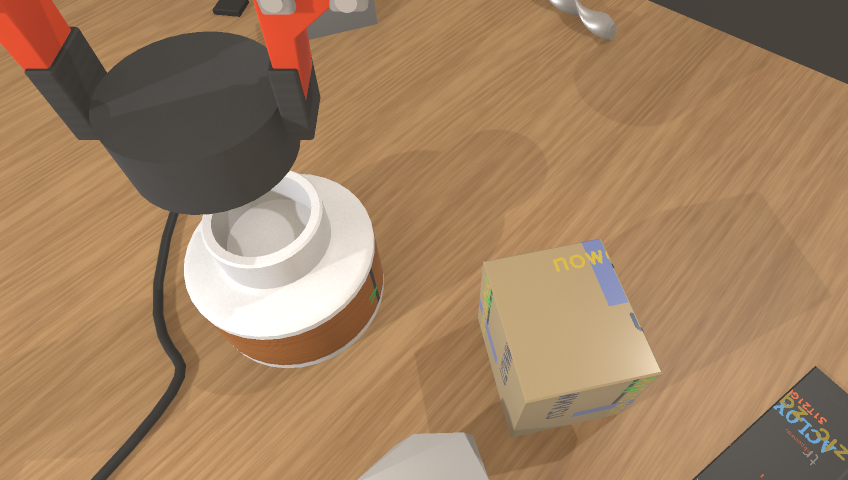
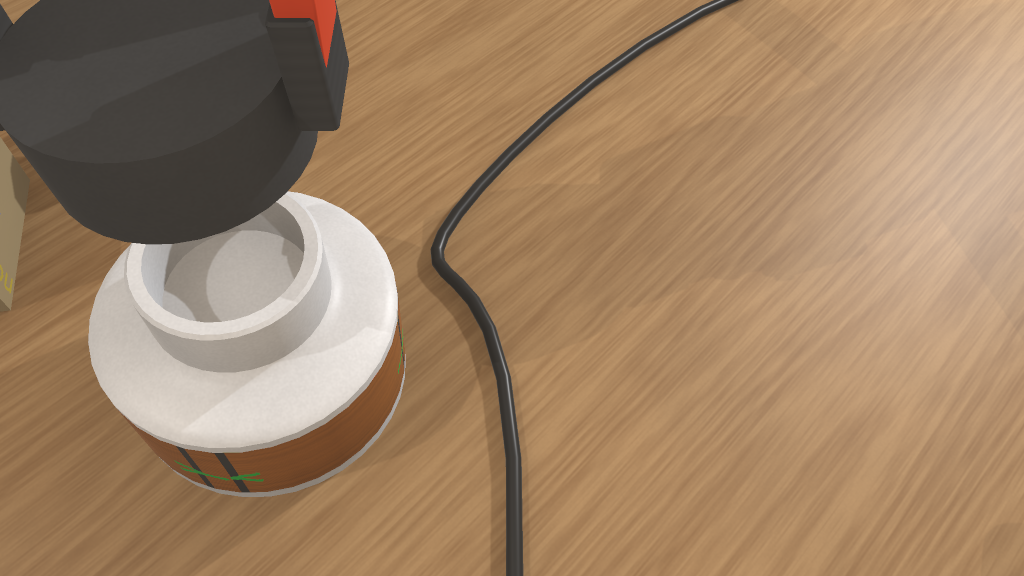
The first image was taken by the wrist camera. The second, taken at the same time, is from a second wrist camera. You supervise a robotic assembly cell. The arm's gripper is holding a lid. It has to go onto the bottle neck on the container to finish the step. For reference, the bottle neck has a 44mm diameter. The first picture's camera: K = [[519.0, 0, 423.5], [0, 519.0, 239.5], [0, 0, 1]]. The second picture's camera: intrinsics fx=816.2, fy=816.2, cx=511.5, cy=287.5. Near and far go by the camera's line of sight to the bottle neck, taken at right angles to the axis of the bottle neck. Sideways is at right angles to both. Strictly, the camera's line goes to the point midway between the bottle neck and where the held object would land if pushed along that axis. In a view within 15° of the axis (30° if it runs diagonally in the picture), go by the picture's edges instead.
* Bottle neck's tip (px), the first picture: (261,213)
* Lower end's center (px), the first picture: (216,147)
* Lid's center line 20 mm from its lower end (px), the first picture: (191,95)
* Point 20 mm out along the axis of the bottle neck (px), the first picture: (242,178)
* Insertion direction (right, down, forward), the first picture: [0.05, 0.53, 0.84]
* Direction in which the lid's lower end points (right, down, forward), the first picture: [0.00, 0.54, 0.84]
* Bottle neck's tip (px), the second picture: (223,253)
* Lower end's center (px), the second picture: (186,138)
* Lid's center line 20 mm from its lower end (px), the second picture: (147,57)
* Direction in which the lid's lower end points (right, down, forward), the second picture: [0.00, 0.54, 0.84]
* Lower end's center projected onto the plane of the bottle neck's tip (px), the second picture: (232,249)
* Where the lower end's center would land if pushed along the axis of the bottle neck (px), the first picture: (256,217)
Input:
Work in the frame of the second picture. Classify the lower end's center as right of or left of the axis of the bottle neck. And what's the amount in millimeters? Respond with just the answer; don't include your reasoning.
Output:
Right, 2.1 mm
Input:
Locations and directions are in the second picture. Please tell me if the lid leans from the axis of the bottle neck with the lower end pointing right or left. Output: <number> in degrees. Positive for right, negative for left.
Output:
+3
